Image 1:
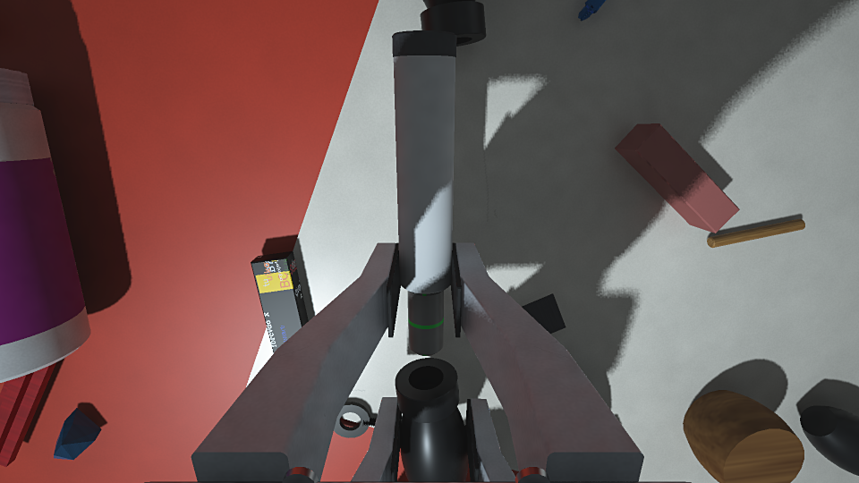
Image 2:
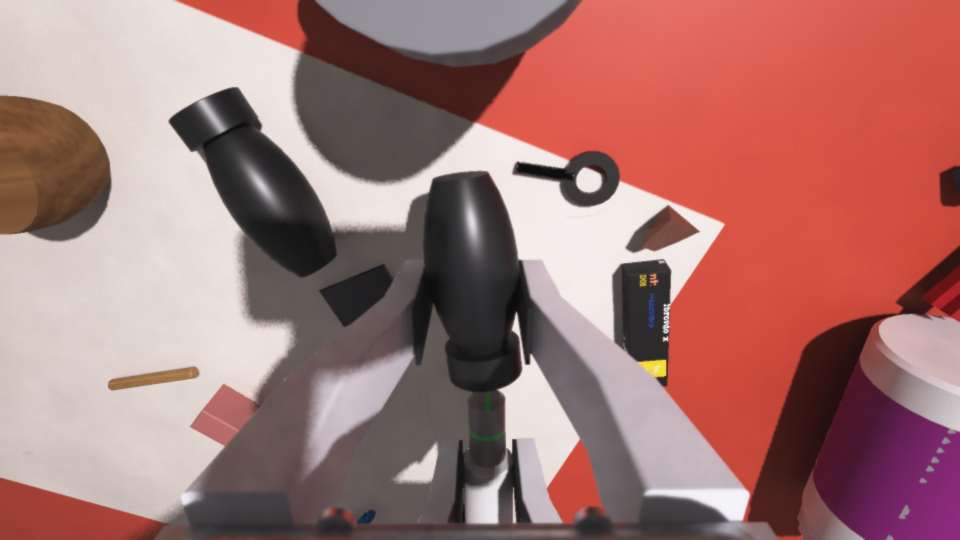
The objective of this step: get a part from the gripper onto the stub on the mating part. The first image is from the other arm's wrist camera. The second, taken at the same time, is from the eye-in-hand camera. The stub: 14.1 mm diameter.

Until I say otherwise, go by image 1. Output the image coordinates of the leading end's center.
[426, 377]
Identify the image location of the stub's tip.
[426, 348]
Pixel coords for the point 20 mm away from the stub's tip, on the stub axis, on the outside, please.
[426, 389]
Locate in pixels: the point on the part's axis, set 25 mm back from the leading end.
[431, 423]
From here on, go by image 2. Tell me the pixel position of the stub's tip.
[486, 394]
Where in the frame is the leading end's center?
[485, 371]
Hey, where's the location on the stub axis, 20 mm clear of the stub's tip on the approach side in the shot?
[485, 347]
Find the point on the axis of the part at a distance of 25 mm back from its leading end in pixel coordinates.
[477, 306]
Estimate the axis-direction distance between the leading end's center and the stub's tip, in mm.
12 mm
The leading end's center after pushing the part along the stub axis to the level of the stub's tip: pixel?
[486, 399]
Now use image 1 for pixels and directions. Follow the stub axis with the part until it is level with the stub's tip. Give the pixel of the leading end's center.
[425, 352]
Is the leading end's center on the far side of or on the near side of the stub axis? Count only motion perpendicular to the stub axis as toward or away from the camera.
Near side
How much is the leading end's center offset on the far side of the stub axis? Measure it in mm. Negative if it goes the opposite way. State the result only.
-3
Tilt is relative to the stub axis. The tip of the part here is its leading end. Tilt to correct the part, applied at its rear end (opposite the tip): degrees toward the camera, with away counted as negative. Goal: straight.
2°
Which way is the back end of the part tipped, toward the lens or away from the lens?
Away from the lens
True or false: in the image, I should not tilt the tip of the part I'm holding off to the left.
True
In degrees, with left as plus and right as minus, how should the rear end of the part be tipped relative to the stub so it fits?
+5°
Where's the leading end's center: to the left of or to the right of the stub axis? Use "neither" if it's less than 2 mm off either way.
neither
